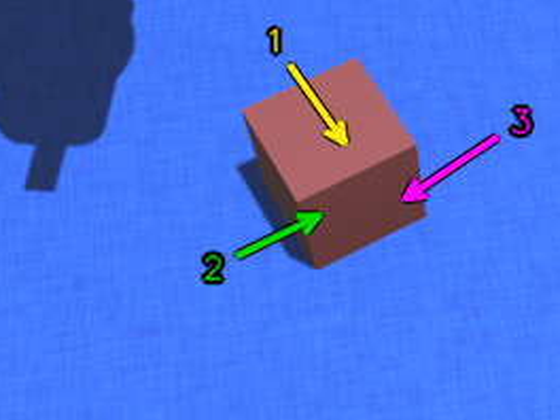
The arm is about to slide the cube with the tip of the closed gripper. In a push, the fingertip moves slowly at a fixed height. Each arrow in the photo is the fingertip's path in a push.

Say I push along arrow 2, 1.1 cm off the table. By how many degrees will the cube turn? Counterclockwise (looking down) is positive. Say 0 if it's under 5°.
11
